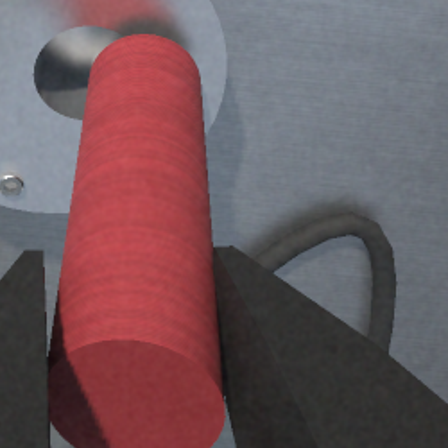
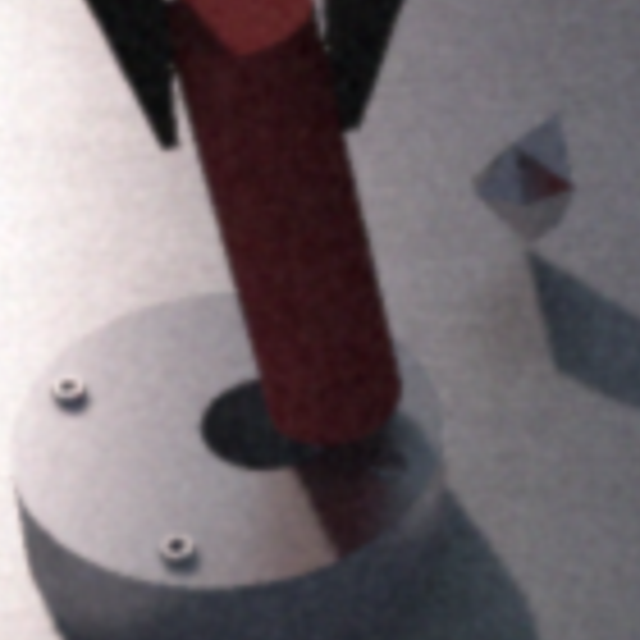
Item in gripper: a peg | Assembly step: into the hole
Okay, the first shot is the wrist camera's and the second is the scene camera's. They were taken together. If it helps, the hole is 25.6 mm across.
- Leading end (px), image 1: (144, 83)
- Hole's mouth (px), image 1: (87, 74)
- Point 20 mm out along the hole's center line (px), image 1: (93, 120)
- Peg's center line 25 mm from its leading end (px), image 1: (142, 144)
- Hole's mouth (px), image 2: (268, 423)
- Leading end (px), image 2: (335, 397)
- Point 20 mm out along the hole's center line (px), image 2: (262, 343)
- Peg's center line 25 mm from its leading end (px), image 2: (310, 298)
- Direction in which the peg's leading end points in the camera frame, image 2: [0.09, 0.72, 0.69]
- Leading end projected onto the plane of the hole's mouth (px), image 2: (336, 415)
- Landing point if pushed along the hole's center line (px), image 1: (141, 72)

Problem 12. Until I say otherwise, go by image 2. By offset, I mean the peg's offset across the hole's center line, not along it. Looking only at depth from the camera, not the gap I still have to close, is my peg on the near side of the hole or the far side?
It's on the far side.

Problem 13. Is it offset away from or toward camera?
Away

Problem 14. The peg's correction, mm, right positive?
-12.7 mm

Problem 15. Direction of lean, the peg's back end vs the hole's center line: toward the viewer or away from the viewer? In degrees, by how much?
0.4° toward

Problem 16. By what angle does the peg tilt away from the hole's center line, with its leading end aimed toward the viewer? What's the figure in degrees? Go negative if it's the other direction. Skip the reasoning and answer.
-0.4
